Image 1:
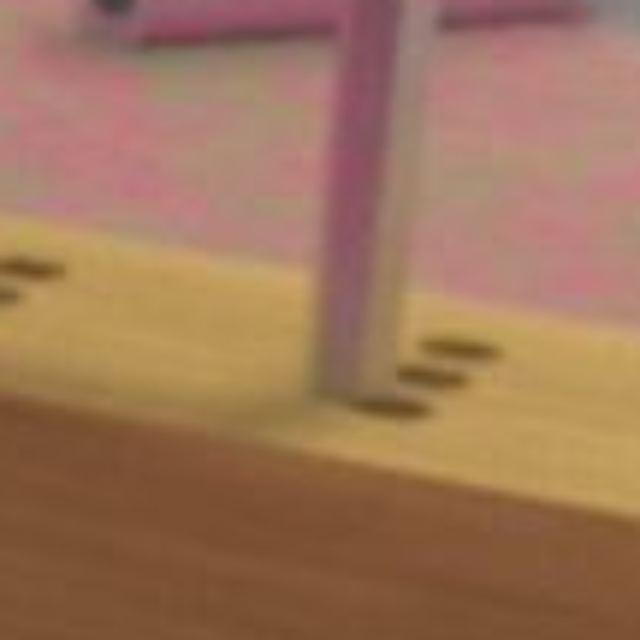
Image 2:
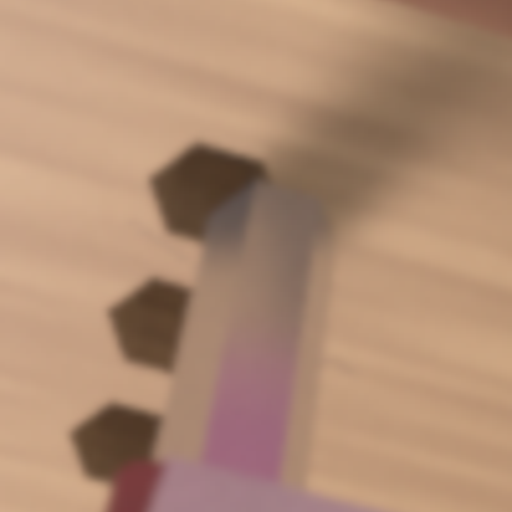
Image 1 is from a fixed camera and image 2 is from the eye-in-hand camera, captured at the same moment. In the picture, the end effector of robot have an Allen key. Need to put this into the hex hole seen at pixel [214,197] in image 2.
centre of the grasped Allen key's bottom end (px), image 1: (346,393)
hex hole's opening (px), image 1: (390,406)
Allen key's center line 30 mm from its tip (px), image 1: (386,28)
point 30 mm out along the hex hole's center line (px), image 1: (433,39)
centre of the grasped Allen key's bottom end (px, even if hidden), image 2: (274,229)
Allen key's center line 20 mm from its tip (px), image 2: (233,456)
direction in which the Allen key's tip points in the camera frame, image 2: [0.02, -0.49, 0.87]
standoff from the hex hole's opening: 0.2 mm
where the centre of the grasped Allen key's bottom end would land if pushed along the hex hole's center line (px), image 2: (274,227)
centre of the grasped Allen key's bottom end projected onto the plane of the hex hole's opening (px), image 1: (346,395)
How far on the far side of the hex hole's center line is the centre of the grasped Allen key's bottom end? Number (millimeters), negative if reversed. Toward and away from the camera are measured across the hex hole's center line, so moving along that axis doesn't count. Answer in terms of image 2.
1.3
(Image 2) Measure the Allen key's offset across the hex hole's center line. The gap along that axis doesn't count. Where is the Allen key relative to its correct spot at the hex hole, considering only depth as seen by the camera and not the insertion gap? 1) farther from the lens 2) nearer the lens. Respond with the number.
1
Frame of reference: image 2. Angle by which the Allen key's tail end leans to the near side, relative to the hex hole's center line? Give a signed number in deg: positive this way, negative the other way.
0.7
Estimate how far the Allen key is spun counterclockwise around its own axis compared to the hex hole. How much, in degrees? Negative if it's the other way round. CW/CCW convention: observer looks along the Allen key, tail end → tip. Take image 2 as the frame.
0.5
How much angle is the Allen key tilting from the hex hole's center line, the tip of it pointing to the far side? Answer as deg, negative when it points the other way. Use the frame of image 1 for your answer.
0.7
